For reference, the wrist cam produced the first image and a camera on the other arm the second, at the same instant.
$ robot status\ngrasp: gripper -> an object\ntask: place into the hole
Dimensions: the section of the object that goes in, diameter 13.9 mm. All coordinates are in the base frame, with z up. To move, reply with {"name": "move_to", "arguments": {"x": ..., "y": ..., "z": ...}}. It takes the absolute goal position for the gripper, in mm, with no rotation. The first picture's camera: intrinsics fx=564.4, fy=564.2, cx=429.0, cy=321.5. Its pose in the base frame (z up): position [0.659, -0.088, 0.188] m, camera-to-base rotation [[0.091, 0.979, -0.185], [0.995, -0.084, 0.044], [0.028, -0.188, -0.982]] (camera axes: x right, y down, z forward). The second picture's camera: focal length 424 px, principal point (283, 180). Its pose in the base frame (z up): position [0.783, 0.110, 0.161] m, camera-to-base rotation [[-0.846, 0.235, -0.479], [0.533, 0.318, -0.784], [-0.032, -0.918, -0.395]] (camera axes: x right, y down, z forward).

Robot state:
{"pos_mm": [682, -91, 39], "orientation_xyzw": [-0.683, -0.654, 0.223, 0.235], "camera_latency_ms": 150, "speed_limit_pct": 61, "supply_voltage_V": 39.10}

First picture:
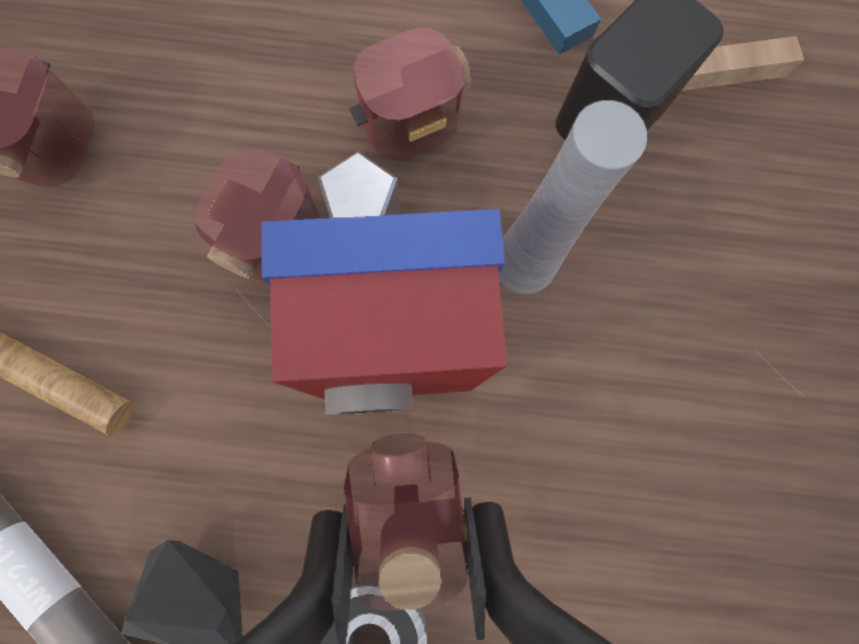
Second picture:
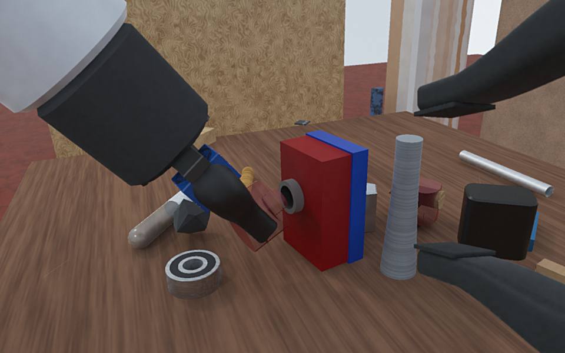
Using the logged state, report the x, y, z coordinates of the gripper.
[682, -91, 39]
